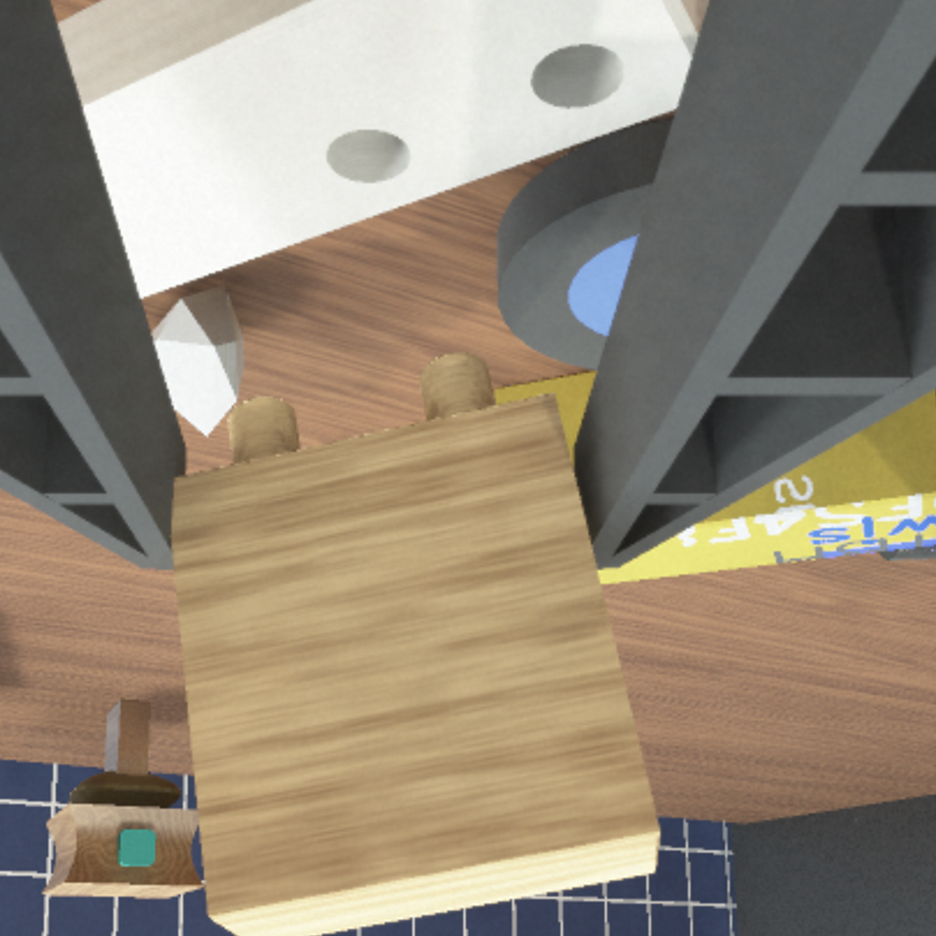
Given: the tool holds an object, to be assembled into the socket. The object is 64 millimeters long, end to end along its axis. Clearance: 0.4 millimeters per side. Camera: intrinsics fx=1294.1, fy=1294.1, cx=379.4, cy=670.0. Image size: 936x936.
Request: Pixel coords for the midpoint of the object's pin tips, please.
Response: [356, 392]
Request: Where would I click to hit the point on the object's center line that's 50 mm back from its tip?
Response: [420, 768]
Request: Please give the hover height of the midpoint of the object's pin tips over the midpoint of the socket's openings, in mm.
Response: 16.4 mm
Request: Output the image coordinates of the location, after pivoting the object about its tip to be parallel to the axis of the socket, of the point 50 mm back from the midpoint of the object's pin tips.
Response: [354, 789]
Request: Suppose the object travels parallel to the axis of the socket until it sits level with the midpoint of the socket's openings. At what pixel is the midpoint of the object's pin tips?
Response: [356, 275]
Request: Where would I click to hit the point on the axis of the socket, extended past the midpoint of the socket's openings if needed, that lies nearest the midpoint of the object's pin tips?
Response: [471, 257]
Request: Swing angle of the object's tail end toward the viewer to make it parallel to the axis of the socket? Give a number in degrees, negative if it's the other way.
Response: -8
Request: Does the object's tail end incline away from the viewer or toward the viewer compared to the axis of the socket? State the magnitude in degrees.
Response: toward, 8 degrees
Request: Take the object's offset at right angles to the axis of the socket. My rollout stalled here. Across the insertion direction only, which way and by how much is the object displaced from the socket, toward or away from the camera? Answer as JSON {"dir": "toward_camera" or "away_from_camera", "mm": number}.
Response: {"dir": "away_from_camera", "mm": 30.2}
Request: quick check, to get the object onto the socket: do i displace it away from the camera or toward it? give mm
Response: toward the camera, 30.2 mm
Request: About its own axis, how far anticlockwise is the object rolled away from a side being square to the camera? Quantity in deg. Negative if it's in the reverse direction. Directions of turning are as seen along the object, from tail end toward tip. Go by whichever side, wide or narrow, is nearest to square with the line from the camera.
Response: 5
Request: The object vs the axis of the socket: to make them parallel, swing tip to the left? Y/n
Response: no
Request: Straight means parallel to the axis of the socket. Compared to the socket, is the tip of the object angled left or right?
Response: Left.
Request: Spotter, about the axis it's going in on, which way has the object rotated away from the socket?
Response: Clockwise
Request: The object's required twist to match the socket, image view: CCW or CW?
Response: CCW
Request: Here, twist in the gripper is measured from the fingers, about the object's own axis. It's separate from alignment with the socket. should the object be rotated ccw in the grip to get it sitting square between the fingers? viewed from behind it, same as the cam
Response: no
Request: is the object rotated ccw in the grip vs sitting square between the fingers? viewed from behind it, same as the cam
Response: yes
